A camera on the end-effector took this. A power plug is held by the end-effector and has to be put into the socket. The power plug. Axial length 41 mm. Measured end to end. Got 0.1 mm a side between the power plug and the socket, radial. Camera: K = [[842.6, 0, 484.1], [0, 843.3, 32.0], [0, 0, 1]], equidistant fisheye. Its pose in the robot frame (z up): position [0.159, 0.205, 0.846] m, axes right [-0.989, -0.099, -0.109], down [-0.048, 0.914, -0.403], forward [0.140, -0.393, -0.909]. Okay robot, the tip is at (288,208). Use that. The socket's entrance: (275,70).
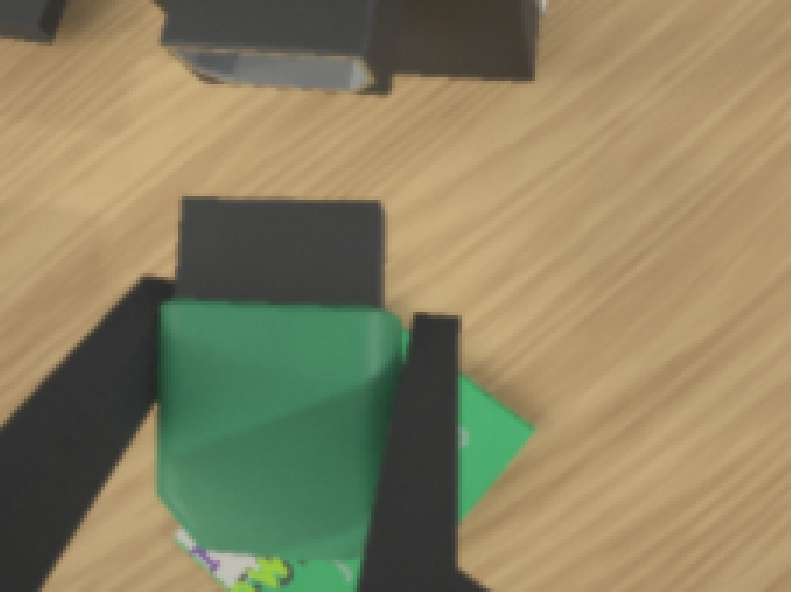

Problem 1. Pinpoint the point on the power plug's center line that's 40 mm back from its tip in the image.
(281,543)

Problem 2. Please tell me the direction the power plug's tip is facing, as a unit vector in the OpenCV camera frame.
[-0.02, -0.91, 0.42]

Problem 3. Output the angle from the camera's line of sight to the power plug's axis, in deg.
78°

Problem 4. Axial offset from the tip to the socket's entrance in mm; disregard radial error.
16.8 mm

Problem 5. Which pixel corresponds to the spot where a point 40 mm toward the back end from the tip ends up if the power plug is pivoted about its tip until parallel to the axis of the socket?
(244,536)

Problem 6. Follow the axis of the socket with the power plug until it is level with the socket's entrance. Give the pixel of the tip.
(310,77)

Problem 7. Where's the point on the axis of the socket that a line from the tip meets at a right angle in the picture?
(251,201)

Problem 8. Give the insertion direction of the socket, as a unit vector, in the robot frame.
[0.00, -1.00, 0.00]

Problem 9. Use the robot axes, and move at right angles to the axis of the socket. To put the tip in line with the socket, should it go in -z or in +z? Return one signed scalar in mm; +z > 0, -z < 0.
+1.8

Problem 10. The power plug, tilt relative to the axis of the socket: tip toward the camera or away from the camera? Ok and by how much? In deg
away, 3°

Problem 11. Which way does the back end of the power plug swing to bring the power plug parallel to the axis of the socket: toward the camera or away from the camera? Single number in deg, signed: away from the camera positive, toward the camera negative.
+3

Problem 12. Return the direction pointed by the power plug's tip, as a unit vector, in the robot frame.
[0.12, -0.99, -0.01]

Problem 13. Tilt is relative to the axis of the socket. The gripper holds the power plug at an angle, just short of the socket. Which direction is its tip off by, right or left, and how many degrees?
Left, 6 degrees
